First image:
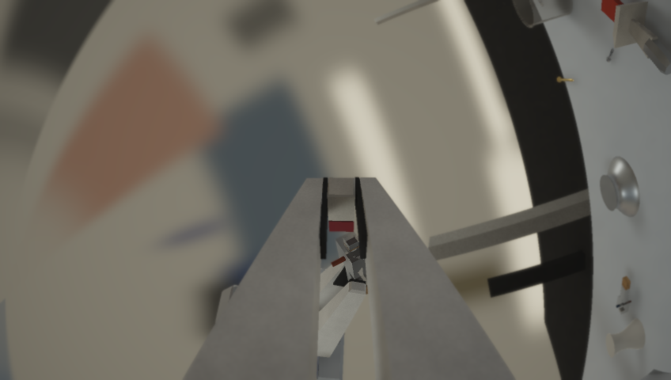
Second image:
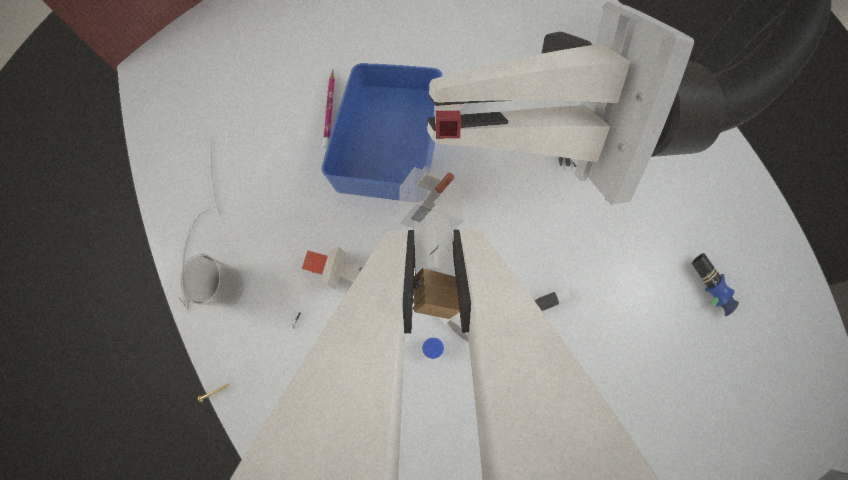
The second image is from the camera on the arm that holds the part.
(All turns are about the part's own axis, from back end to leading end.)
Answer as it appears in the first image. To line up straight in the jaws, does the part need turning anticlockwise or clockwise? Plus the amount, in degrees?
Clockwise, 31°

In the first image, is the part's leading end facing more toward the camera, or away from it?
Toward
